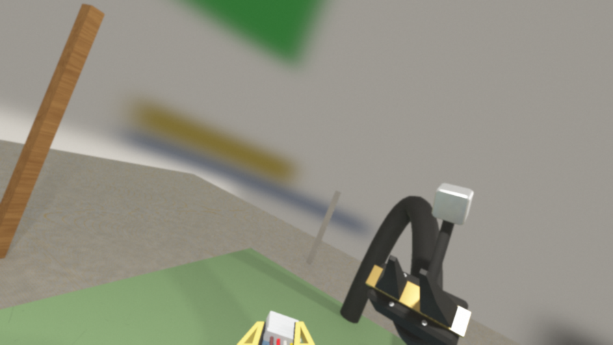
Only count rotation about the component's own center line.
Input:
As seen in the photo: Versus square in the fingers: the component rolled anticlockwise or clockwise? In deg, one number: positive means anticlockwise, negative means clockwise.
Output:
-26
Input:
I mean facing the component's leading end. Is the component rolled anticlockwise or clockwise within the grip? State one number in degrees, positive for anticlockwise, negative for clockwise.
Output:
26
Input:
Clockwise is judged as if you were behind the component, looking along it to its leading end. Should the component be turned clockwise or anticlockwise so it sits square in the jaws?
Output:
Anticlockwise
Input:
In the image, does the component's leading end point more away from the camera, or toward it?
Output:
Away
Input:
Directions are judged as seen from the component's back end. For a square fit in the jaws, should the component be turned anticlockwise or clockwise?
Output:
Anticlockwise
